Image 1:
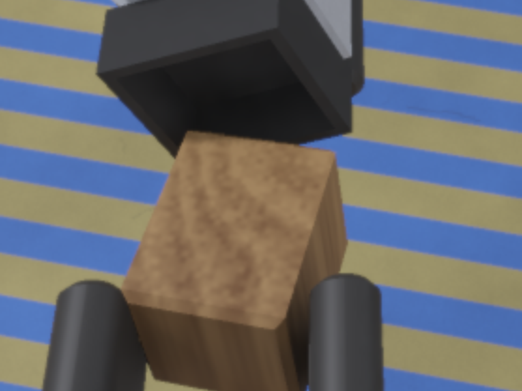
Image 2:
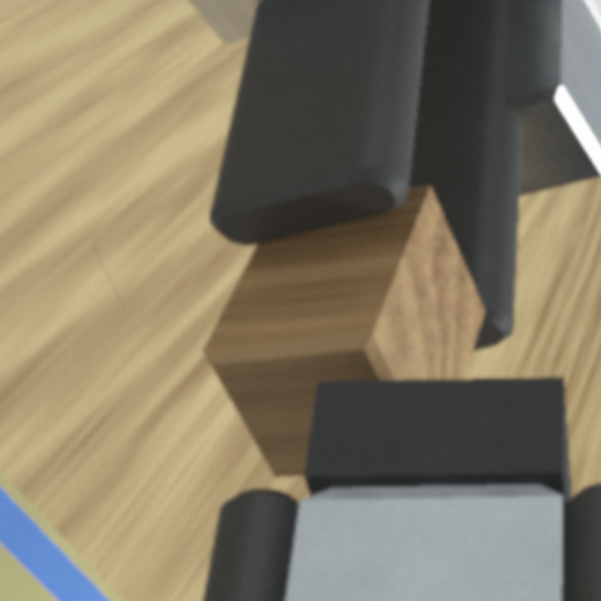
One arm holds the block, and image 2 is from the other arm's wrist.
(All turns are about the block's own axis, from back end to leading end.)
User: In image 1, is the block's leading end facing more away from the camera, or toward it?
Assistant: away
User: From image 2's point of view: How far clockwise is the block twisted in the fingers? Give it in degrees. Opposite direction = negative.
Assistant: 3
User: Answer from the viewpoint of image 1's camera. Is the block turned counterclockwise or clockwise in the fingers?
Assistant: counterclockwise
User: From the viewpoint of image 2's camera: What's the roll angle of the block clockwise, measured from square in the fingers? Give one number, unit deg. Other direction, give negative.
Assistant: 3
